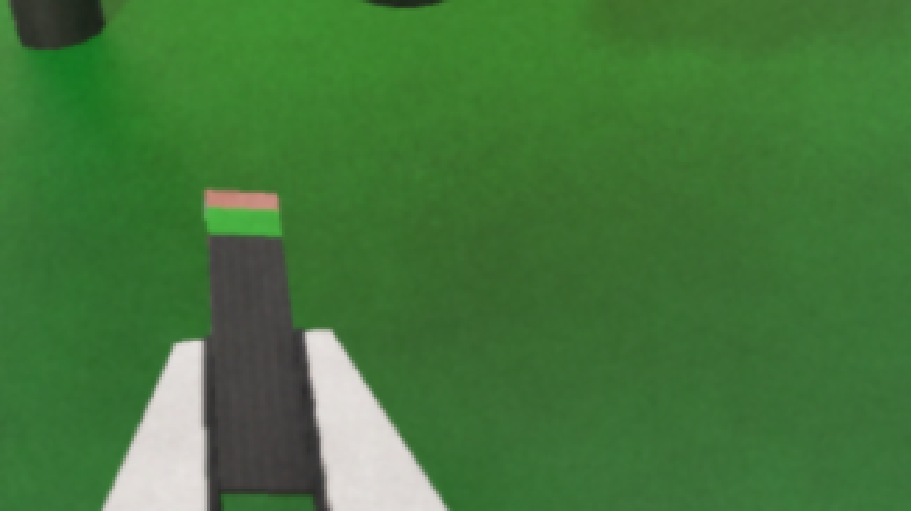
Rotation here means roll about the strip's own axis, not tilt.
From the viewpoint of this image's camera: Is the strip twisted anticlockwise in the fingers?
No
